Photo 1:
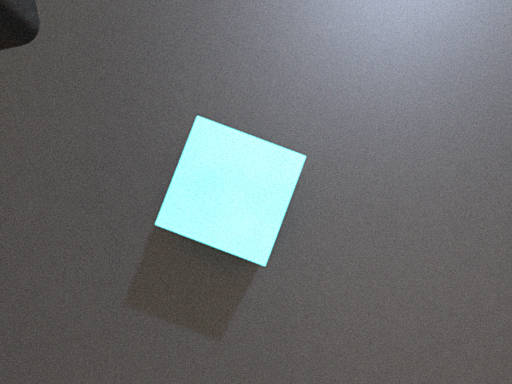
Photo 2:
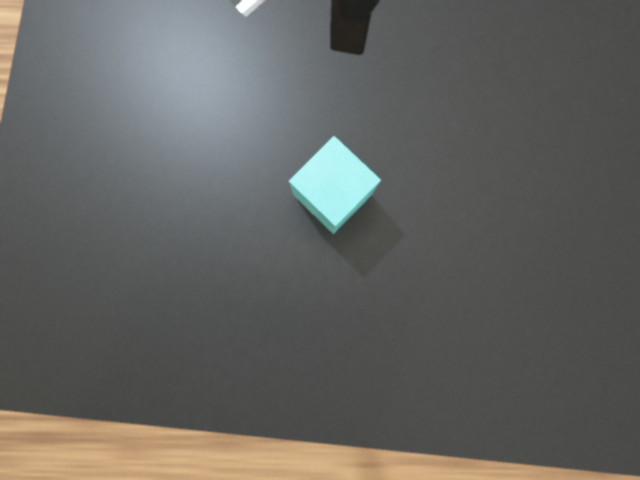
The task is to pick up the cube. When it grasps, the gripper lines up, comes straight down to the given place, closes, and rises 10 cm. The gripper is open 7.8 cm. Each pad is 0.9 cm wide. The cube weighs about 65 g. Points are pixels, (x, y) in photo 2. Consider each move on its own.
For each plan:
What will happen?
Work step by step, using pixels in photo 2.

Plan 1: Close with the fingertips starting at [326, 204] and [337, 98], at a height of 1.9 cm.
Way in: a finger hits the cube at [316, 206].
Answer: A finger hits the cube on the way in.

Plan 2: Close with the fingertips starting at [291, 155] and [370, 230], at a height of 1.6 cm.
Way in: clear.
The fingers overlap it by 2.5 cm from their tips.
Width at the pads: 4.1 cm
Once gripped, the pads press on it head-on.
Weight: about 65 g
Center of mass: [333, 188], 0.3 cm horizontally from the middle of where it's gripped
The pads can hold that.
Answer: It's held firmly, and lifts cleanly.
